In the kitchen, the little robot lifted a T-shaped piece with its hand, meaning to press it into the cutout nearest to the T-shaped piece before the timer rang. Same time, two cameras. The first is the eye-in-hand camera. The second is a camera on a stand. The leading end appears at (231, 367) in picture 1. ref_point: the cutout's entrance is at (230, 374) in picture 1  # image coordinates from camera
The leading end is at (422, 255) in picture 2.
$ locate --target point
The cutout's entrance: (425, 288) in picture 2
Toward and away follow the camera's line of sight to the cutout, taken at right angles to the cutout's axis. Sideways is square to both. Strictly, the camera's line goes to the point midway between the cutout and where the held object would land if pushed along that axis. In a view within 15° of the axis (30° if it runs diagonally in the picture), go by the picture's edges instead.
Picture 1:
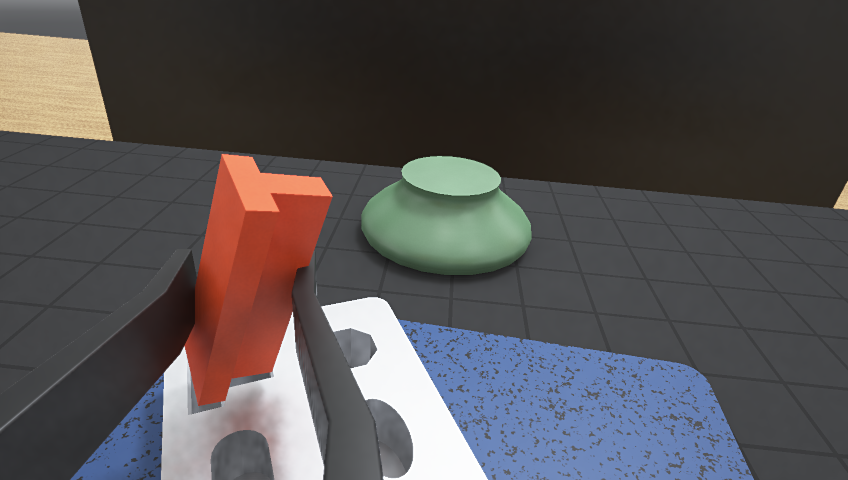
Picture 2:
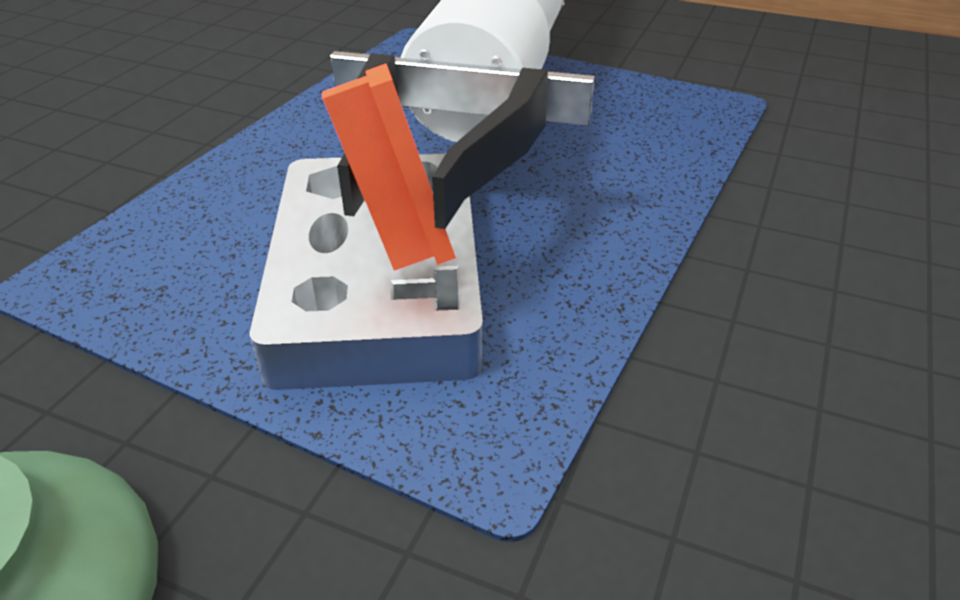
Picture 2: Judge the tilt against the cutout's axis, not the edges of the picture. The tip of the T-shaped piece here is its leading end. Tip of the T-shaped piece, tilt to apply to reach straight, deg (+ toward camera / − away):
-10°
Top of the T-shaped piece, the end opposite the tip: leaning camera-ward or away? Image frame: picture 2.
Away
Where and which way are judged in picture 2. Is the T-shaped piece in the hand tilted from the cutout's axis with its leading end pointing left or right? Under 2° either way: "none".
Right
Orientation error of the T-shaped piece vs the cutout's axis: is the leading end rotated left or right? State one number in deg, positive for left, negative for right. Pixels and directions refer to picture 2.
-16
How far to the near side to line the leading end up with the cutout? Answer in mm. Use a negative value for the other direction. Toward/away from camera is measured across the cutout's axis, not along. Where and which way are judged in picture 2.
8.1
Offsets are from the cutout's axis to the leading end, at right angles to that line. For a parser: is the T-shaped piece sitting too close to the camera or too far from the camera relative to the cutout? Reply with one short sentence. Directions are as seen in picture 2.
It is too far from the camera.
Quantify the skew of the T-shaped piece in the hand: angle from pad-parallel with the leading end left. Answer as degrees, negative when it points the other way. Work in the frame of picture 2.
-18
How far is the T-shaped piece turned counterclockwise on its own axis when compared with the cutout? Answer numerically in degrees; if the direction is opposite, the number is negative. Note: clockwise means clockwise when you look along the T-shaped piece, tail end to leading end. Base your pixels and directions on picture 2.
8
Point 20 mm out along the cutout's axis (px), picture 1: (223, 331)
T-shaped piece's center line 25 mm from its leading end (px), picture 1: (246, 314)
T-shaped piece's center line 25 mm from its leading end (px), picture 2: (401, 201)
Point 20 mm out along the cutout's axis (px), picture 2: (423, 248)
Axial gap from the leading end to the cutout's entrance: 10.7 mm
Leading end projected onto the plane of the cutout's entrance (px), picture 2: (423, 276)
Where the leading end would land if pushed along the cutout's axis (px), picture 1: (235, 389)
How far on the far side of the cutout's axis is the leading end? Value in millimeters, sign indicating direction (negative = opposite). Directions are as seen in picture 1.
-8.1
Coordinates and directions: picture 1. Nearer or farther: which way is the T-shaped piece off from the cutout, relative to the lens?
Nearer
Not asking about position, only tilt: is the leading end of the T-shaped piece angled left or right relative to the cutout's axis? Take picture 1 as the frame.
Left
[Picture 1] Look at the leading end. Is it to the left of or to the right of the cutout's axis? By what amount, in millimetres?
Right, 0.6 mm
